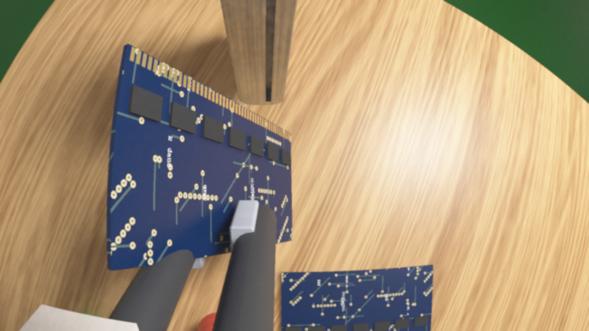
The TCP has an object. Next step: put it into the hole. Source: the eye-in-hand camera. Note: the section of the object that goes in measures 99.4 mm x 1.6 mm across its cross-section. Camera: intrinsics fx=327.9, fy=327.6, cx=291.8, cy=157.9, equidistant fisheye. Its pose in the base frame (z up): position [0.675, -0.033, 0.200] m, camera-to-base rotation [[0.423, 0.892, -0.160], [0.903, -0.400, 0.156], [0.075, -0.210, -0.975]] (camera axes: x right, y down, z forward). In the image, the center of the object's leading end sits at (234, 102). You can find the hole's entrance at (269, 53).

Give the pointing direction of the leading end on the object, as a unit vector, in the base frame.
[-0.91, 0.40, 0.04]
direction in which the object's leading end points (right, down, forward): [-0.02, -0.99, 0.17]
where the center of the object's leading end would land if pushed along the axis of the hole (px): (236, 49)
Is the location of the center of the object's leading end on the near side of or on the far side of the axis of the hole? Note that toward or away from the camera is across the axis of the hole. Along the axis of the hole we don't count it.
near side
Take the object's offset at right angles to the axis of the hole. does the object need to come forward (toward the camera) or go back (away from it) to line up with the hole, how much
back, 2.4 mm
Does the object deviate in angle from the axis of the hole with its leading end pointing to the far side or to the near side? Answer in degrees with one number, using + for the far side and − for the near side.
-2.4
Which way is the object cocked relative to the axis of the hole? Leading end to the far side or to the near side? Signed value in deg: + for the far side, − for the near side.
-2.4
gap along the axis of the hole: 21.9 mm
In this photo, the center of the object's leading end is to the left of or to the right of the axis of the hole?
left
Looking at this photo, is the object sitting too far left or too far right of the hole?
It's sitting too far left.
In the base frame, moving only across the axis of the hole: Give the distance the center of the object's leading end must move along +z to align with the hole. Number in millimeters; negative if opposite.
-3.0
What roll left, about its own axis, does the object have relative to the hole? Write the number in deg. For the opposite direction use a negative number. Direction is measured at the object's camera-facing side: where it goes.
26.6
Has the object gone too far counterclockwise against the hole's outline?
Yes
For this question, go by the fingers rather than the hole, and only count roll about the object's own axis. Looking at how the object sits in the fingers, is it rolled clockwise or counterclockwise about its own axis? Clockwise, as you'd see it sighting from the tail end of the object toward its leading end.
counterclockwise
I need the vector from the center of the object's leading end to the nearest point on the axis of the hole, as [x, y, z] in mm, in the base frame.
[5.0, 11.2, -3.0]
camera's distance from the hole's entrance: 12.8 cm
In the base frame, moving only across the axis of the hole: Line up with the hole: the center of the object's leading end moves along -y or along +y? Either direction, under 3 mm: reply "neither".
+y
